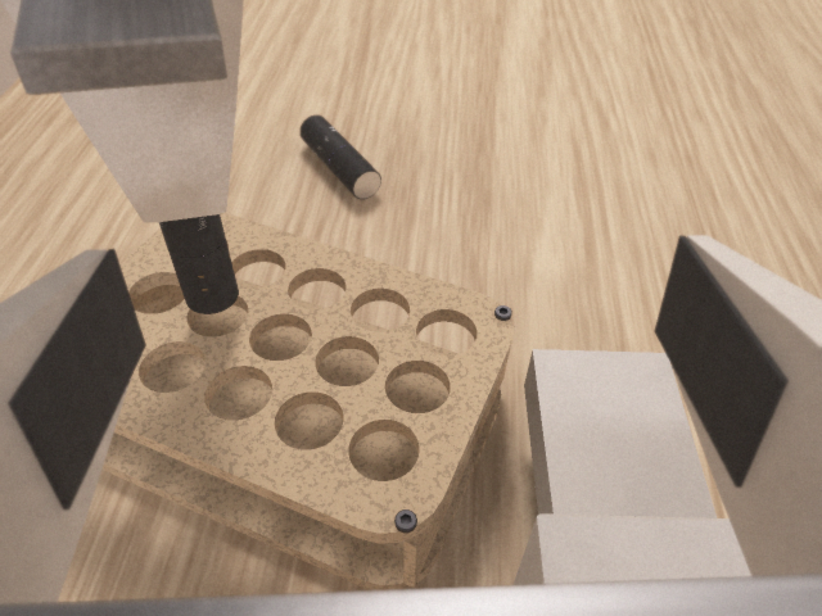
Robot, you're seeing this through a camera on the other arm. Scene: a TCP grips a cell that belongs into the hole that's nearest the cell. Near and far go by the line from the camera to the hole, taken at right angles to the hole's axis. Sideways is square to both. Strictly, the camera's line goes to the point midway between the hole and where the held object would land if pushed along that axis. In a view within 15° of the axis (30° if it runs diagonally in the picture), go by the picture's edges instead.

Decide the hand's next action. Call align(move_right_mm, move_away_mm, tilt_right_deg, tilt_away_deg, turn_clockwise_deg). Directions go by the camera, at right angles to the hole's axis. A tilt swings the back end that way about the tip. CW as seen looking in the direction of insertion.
align(0.0, 0.8, 0, 0, 0)
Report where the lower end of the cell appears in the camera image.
(212, 296)
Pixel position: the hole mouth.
(217, 313)
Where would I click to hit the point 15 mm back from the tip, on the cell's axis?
(200, 255)
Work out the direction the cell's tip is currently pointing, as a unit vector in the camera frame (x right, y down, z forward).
[-0.03, 0.67, 0.74]
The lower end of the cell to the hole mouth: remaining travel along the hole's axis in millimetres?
8.0 mm
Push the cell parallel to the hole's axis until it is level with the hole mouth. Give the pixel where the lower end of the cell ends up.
(218, 315)
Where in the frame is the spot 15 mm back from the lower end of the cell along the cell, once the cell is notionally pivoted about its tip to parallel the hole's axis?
(200, 255)
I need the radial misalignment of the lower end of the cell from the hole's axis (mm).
0.8
